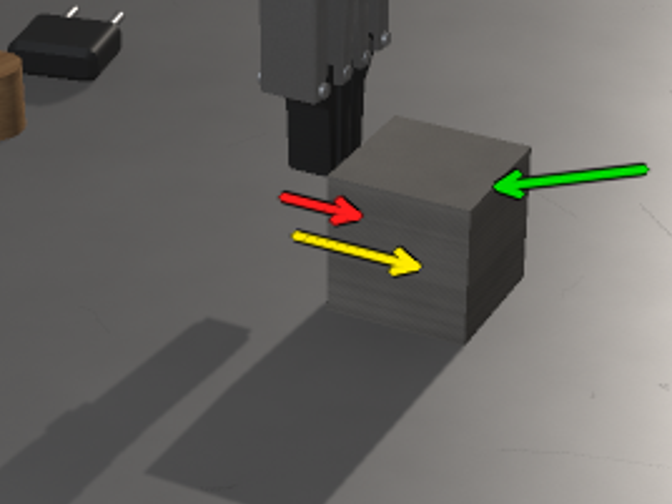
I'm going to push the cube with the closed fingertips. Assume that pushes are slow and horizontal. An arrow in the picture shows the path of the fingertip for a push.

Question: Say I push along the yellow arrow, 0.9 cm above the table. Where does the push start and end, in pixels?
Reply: From [296, 235] to [415, 266]

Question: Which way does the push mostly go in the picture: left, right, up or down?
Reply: right

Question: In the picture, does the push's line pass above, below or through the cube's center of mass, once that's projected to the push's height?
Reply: Through it

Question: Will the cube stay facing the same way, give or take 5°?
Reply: Yes
